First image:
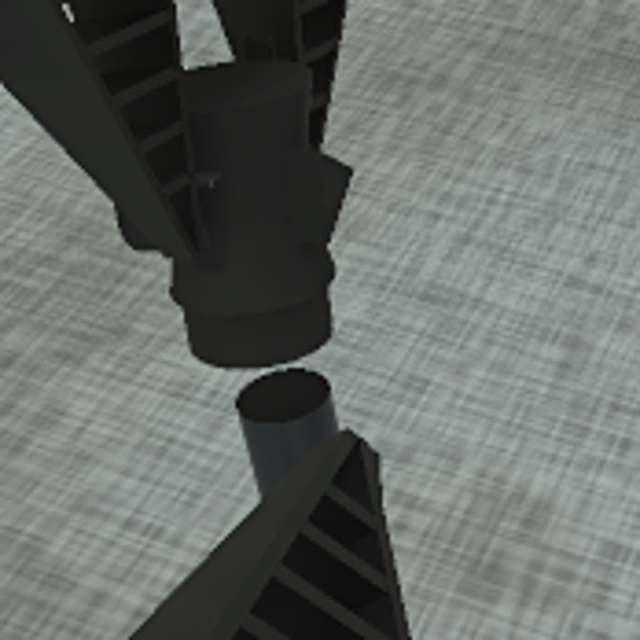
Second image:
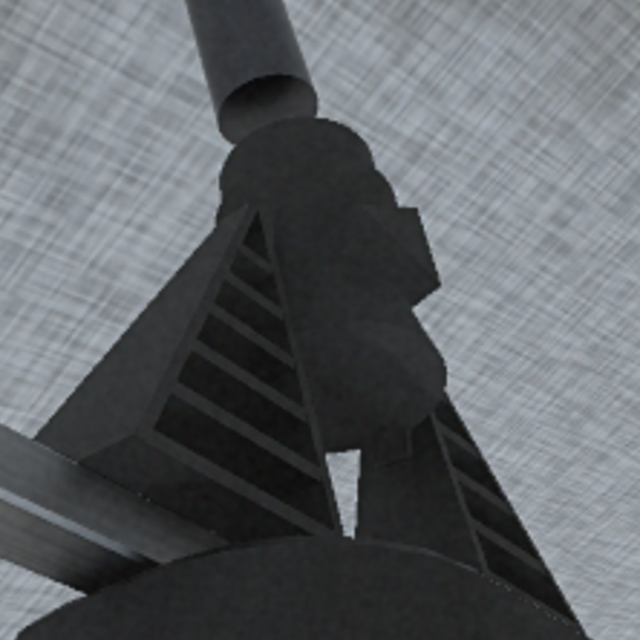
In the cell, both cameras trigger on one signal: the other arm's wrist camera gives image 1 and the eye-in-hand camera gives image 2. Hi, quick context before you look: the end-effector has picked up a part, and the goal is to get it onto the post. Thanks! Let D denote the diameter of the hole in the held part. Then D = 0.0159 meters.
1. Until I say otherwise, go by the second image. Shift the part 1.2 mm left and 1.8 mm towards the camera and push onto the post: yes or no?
No. Tilt the part's back end 4 degrees right and 7 degrees away from the camera, pivoting on its leading end. Then make that move, and guide it straight on.
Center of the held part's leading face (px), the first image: (261, 338)
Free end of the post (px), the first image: (282, 395)
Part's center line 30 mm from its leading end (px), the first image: (233, 147)
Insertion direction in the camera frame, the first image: [0.18, 0.76, 0.62]
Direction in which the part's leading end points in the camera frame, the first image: [0.11, 0.84, 0.53]
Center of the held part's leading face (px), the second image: (296, 177)
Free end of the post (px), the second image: (268, 113)
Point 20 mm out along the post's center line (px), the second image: (298, 213)
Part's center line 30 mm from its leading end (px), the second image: (329, 335)
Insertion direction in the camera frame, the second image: [-0.17, -0.77, 0.62]
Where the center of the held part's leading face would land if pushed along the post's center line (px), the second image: (278, 119)
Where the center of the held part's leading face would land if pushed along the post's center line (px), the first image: (277, 403)
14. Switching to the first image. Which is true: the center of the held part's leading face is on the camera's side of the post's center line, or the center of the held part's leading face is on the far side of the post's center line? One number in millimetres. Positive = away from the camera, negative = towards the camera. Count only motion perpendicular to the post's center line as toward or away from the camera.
-1.8
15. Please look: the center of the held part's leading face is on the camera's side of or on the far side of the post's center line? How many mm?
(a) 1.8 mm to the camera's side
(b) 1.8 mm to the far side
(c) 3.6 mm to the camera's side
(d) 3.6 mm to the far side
a
